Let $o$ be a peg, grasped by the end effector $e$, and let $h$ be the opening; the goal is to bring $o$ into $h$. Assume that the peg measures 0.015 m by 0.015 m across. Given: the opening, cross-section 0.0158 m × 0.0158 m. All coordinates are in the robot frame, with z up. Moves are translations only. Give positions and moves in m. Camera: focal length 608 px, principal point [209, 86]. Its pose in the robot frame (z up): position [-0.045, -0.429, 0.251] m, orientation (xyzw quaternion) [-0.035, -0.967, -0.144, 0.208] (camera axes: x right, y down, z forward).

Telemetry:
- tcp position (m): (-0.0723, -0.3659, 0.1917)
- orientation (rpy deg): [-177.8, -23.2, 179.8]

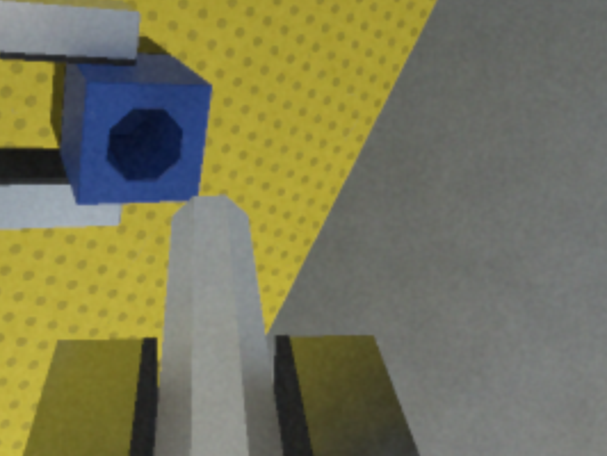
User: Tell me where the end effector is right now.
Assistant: (-0.0723, -0.3659, 0.1917)
